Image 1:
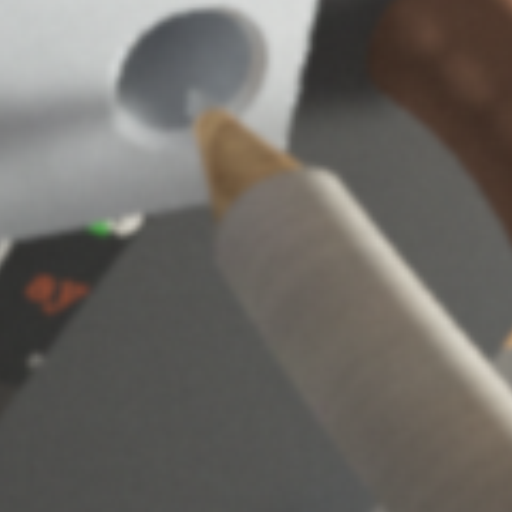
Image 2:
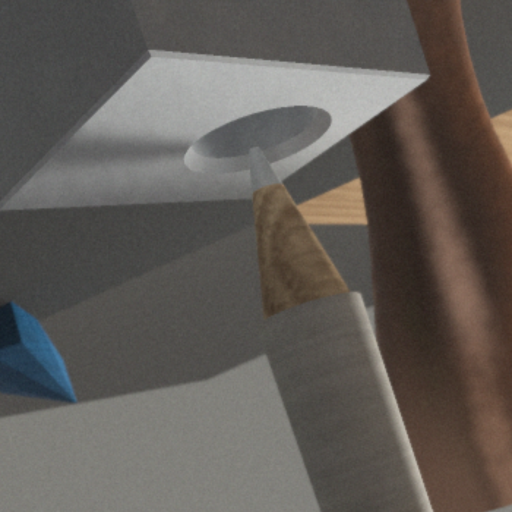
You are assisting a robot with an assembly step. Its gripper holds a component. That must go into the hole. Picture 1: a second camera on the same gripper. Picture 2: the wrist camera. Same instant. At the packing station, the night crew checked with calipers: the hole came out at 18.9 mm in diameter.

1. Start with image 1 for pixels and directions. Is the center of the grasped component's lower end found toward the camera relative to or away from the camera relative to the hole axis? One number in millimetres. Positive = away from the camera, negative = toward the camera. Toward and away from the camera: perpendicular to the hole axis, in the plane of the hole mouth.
2
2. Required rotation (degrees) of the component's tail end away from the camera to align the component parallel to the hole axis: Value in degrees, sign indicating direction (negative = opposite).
0
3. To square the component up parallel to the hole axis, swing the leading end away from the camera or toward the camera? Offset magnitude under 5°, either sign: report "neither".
neither
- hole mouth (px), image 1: [189, 80]
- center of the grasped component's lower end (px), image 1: [193, 94]
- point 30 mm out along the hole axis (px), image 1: [299, 245]
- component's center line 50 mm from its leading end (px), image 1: [405, 397]
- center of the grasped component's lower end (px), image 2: [254, 149]
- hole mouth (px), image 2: [258, 141]
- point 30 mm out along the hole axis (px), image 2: [326, 341]
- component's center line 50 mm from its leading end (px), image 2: [363, 471]
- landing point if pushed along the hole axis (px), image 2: [253, 148]
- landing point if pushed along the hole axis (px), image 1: [192, 93]
